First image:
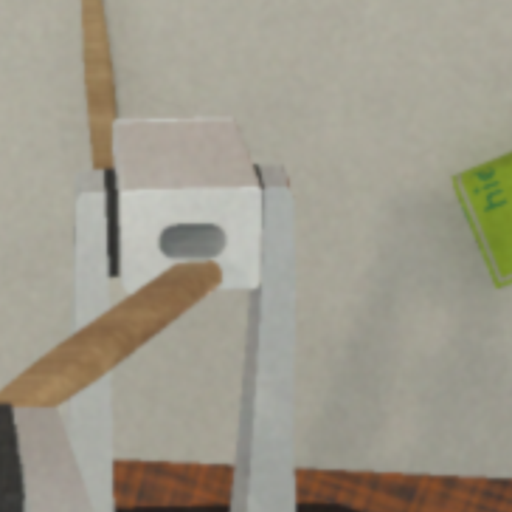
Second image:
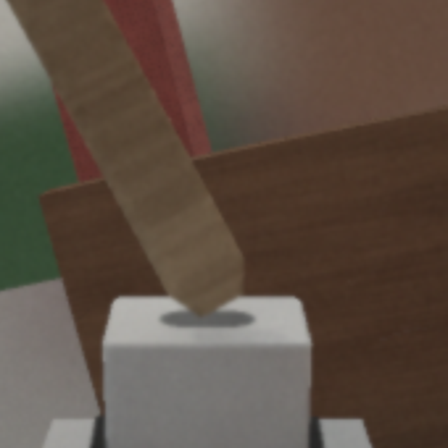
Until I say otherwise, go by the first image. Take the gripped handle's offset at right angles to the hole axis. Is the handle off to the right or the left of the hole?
It's off to the right.

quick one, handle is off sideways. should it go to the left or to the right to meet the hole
to the left

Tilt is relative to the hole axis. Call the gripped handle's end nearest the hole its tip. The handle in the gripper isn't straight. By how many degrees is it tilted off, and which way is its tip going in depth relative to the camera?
14°, tip away from the camera

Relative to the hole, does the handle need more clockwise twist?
Yes.

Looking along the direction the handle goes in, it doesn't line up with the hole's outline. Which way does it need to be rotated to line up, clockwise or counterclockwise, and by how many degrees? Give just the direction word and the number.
clockwise 13

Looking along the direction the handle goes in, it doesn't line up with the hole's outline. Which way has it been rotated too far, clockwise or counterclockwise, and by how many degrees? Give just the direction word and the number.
counterclockwise 13

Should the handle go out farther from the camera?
No

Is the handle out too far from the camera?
Yes

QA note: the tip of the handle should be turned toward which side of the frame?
Left

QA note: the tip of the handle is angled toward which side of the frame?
Right

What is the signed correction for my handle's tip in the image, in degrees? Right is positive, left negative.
-26°
